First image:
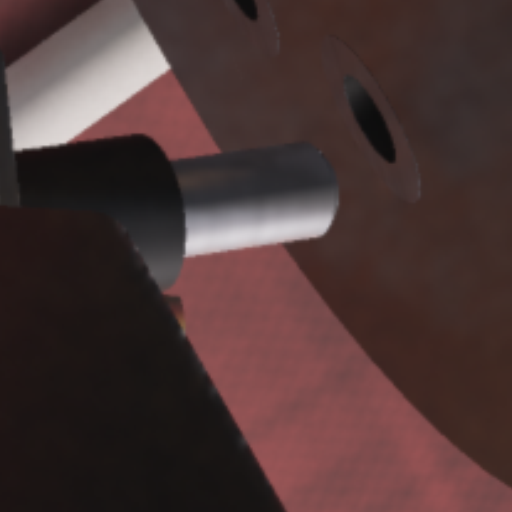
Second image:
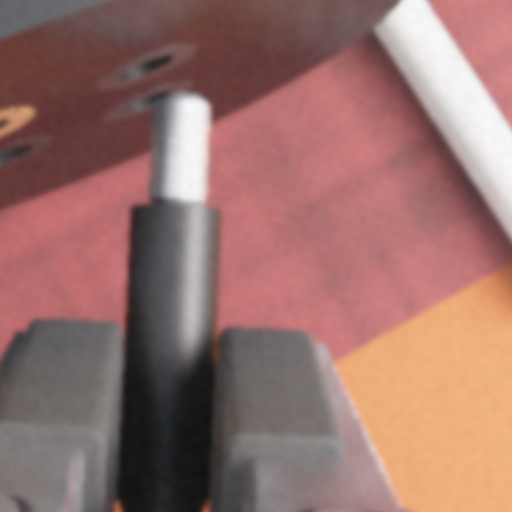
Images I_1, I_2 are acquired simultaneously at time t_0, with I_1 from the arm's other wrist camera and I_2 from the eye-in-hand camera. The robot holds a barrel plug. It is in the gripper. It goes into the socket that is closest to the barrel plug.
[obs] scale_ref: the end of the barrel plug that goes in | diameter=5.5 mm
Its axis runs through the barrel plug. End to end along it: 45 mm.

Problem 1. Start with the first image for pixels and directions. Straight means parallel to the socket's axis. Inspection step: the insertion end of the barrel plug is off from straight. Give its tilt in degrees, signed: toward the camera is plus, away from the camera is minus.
-18°
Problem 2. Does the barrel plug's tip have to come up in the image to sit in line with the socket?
Yes
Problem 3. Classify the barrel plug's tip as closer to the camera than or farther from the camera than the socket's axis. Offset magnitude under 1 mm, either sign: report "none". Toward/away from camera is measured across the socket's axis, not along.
none
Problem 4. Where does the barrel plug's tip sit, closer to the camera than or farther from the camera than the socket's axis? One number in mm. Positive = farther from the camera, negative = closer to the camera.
0.6
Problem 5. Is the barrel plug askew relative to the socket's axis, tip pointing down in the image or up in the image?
Down
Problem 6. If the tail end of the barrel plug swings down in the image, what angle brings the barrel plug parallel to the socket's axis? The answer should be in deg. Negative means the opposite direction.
17
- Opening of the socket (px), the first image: (370, 118)
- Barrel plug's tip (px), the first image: (321, 187)
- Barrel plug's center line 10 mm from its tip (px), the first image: (164, 210)
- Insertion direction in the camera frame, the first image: [0.89, -0.45, 0.07]
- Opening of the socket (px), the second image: (146, 67)
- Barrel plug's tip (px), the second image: (181, 97)
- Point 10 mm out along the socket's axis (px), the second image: (183, 161)
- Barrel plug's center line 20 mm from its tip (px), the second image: (171, 302)
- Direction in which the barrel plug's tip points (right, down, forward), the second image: [0.05, -0.99, 0.10]
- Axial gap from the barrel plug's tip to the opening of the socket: 4.2 mm
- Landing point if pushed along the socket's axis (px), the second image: (165, 57)
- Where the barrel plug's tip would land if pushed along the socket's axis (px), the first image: (386, 154)
